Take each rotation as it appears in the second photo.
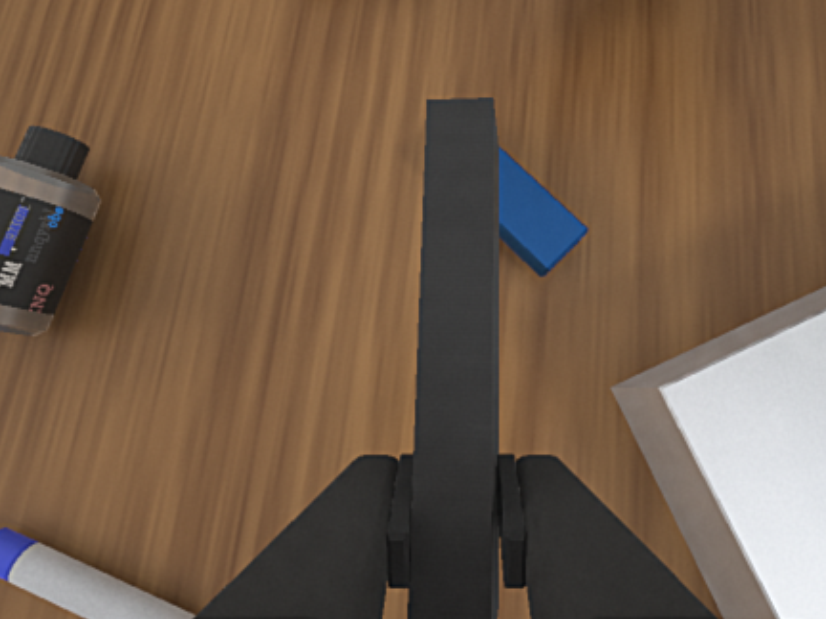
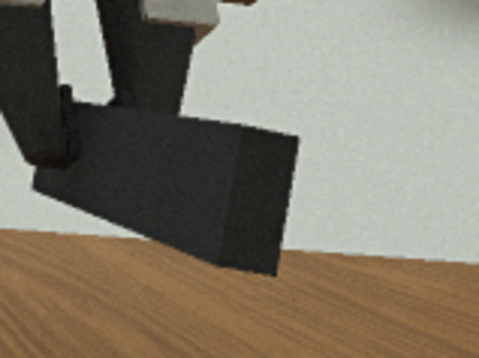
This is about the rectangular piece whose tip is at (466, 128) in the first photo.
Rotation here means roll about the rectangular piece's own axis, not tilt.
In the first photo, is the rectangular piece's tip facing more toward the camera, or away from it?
Away

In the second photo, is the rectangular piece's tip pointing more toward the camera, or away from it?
Toward

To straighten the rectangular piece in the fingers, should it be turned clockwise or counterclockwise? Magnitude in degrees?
Counterclockwise, 6°

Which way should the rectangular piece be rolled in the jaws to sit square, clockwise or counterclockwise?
Counterclockwise
